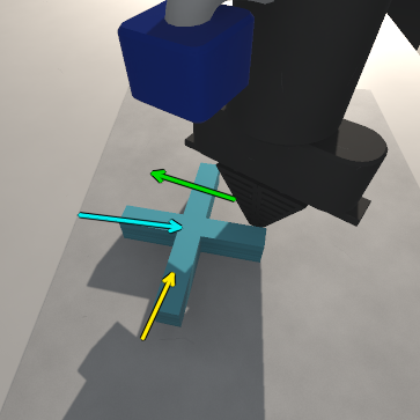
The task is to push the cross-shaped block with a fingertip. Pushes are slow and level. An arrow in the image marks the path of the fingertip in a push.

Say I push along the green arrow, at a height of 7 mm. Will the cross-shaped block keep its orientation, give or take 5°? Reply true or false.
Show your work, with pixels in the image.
The push goes from [234, 199] to [153, 173].
In the image, it goes mostly left.
The center of mass is at [192, 233].
The push's line passes above the center of mass.
Pushing left, above the center of mass, turns it counterclockwise.
Answer: false
